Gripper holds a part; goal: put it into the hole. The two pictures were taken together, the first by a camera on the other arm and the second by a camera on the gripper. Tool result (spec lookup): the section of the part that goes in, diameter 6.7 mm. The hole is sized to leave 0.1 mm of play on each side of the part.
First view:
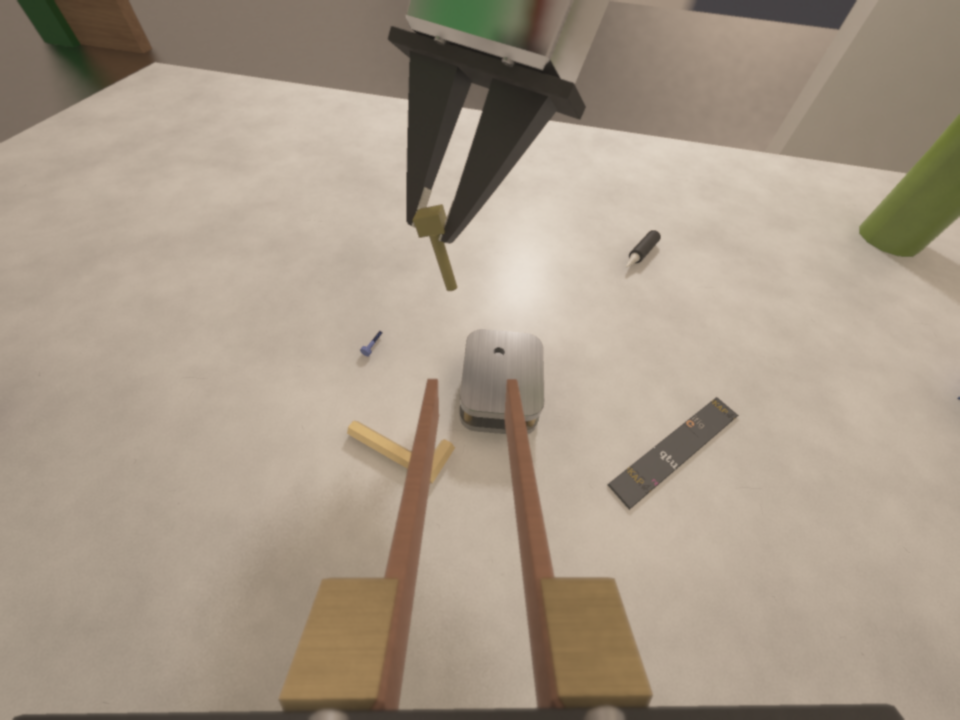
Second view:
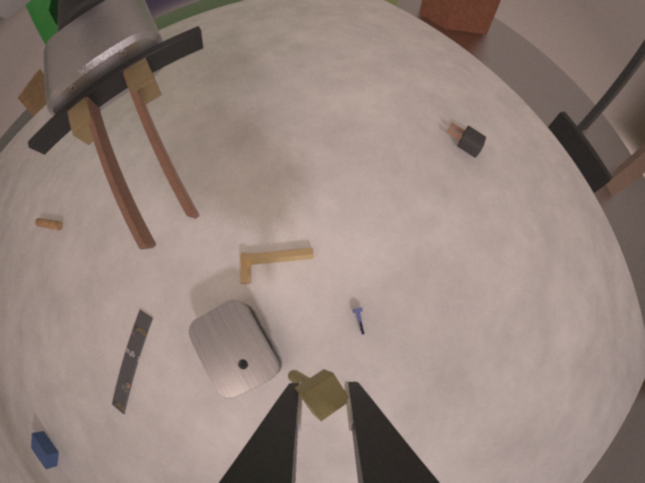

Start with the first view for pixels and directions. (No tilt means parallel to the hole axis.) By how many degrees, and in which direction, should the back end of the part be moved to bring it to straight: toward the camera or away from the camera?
12°, toward the camera
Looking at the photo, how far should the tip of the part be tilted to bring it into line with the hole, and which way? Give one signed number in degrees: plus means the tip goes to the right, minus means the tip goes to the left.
-16°
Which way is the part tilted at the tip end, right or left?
Right
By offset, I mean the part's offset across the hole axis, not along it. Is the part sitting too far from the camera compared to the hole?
Yes
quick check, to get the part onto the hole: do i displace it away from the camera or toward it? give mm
toward the camera, 19.5 mm
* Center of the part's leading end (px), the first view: (451, 288)
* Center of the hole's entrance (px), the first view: (499, 351)
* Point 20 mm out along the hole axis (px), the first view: (502, 329)
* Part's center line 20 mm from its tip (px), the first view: (441, 255)
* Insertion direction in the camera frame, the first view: [-0.06, 0.60, 0.80]
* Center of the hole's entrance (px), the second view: (242, 364)
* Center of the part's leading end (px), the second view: (294, 376)
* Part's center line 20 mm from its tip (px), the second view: (306, 384)
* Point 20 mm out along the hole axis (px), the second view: (232, 367)
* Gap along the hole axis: 29.2 mm
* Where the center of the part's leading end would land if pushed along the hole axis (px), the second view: (298, 368)
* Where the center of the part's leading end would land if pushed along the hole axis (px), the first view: (452, 323)
